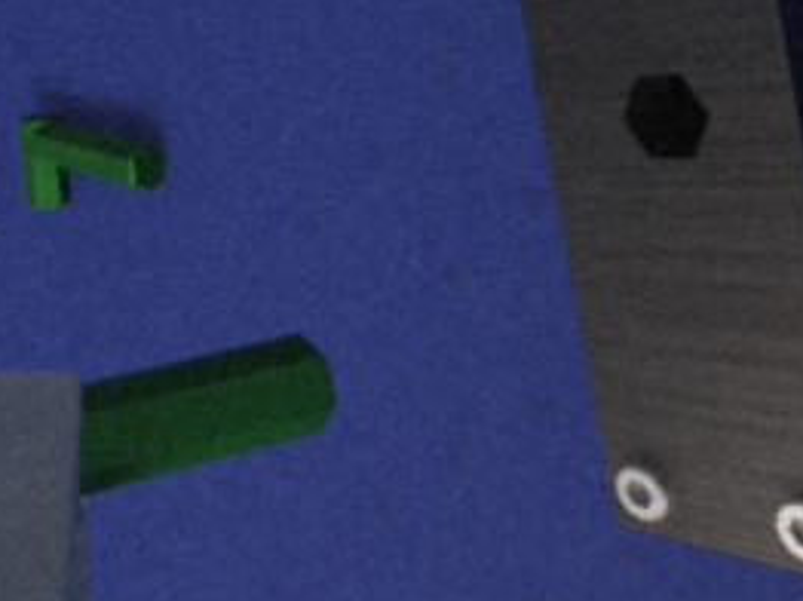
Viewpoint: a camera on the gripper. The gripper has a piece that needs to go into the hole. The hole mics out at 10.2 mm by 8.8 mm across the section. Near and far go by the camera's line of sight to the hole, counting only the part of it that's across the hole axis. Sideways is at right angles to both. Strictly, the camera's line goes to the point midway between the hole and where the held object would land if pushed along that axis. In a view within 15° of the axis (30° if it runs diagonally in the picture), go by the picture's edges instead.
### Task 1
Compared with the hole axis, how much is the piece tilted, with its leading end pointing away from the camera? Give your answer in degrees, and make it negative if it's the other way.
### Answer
-12
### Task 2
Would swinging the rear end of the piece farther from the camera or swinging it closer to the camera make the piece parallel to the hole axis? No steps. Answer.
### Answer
Closer
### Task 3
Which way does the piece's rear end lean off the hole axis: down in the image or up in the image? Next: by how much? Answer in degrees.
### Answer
Up, 7°
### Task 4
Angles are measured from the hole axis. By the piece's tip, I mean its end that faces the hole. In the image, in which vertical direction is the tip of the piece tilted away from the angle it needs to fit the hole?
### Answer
Down
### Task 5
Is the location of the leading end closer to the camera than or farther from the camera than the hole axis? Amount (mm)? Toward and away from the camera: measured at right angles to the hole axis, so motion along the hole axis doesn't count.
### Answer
Farther, 25 mm
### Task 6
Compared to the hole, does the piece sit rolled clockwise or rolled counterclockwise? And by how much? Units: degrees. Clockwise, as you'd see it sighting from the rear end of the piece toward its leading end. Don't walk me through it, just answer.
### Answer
Clockwise, 19°
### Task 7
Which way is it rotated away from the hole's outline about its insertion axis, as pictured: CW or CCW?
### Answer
CW
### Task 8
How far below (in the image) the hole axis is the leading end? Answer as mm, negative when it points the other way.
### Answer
12
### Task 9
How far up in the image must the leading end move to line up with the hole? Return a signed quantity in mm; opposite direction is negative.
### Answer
12
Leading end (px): (315, 380)
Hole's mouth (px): (665, 117)
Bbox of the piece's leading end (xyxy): [296, 340, 335, 420]
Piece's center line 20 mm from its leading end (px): (127, 428)
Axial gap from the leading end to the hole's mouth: 35 mm
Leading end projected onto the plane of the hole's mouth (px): (536, 285)
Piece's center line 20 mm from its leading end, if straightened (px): (152, 450)
